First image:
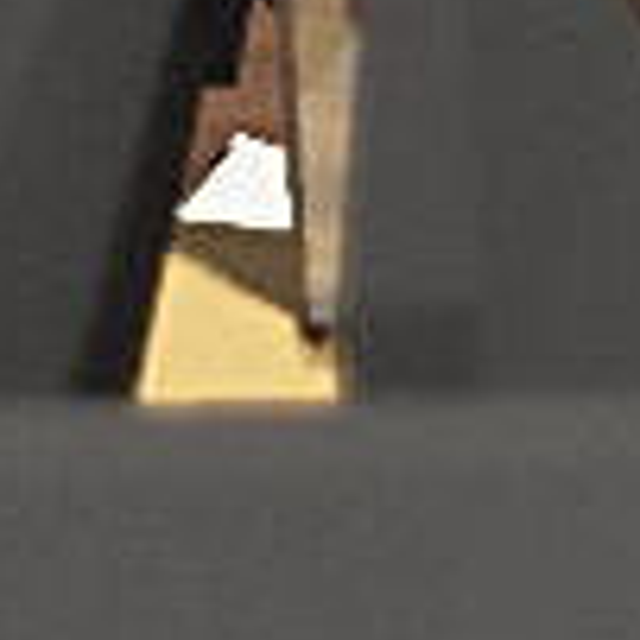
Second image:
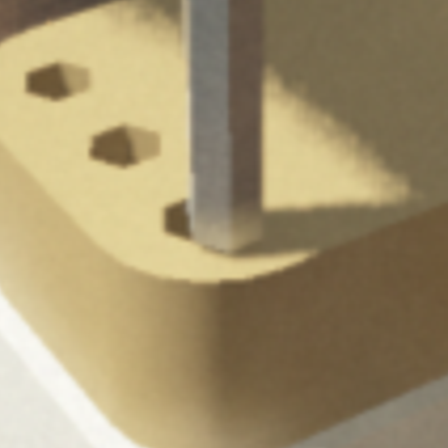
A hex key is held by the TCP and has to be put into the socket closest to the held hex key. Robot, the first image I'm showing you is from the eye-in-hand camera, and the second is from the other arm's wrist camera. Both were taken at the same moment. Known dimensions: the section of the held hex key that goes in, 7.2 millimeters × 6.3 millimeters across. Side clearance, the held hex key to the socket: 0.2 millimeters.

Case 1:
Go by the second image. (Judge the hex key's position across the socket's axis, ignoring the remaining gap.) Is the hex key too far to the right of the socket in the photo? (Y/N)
Y
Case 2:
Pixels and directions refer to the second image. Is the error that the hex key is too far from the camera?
No
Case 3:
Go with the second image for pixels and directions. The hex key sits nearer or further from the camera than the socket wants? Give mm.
Nearer, 3 mm.
